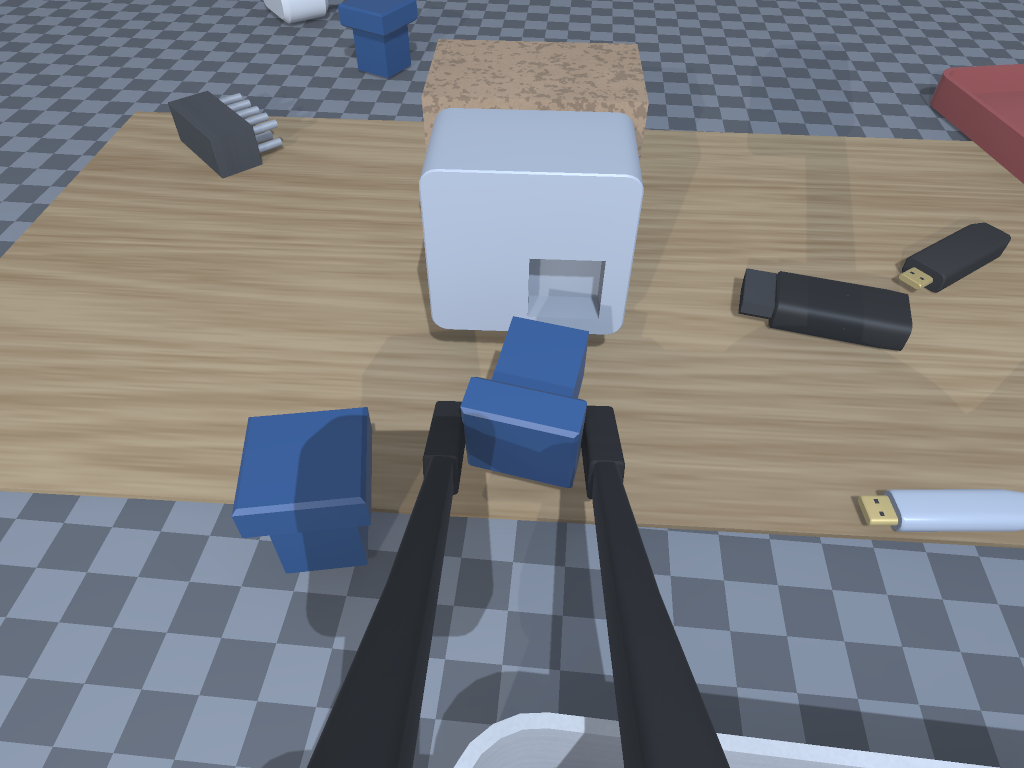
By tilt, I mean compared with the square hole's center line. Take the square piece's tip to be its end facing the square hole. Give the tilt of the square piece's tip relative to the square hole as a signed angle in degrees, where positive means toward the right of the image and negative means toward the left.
+13°

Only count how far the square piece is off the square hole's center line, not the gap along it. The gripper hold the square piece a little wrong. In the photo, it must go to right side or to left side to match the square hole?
Right side

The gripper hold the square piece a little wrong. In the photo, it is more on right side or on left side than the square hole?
Left side

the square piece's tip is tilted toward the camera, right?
yes

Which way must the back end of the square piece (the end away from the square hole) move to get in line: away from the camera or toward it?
Toward it

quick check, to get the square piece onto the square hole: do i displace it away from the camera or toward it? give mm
toward the camera, 3 mm

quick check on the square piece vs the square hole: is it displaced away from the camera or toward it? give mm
away from the camera, 3 mm
